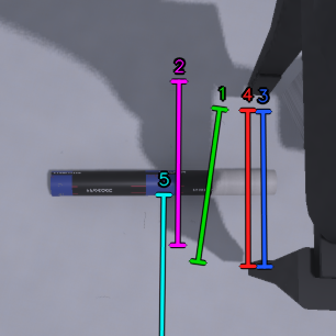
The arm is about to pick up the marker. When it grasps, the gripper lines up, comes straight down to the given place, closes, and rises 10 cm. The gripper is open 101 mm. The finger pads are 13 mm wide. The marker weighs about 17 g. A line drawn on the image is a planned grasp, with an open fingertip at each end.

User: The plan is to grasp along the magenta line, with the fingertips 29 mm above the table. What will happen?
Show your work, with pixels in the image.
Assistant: Open fingertips: [177, 245] and [179, 81]
Way in: clear.
Between the pads: nothing. They close 12 mm short of it.
Answer: The fingers miss it, and close on air.
